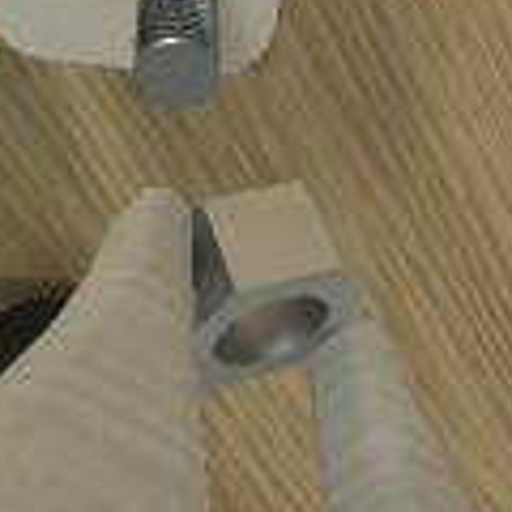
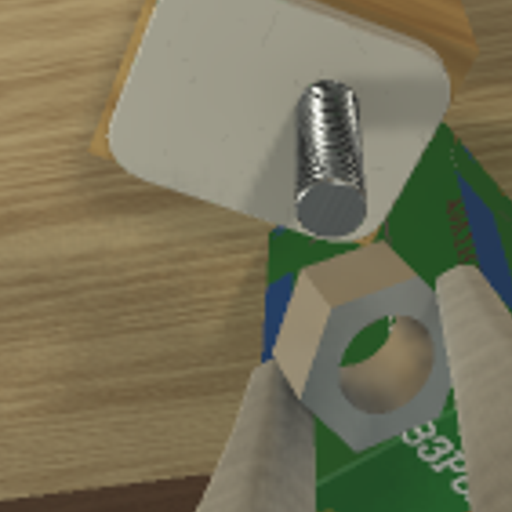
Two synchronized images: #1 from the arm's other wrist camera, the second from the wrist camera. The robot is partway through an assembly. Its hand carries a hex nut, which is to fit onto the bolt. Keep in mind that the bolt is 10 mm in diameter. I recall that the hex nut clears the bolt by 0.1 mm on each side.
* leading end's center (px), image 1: (234, 241)
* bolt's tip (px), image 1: (176, 76)
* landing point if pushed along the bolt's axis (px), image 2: (344, 178)
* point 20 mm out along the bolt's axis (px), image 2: (335, 323)

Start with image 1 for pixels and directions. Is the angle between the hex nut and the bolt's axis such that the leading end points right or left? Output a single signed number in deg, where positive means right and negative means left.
-19

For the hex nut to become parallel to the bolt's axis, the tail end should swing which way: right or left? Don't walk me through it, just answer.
left
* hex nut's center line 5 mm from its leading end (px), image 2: (372, 345)
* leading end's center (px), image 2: (352, 320)
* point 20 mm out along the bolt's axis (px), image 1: (174, 202)
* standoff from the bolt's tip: 24.9 mm

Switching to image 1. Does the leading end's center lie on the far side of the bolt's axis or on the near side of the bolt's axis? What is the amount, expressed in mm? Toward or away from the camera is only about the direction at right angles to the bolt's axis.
far side, 0.2 mm
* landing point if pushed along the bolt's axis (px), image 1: (226, 77)

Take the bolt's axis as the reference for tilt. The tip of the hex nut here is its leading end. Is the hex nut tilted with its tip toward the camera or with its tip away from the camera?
It's tilted 17° with its tip toward the camera.

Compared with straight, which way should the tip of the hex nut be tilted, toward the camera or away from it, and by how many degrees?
Away from the camera, 17°
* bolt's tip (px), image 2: (331, 210)

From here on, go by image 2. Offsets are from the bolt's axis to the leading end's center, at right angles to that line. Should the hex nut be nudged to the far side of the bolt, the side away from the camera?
Yes

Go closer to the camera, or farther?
Farther.

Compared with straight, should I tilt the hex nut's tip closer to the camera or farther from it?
Closer to the camera.

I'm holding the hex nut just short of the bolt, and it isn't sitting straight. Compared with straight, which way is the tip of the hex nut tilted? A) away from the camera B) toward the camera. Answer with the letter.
A

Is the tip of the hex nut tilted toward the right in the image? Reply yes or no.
no

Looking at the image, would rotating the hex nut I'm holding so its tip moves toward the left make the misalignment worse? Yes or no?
Yes
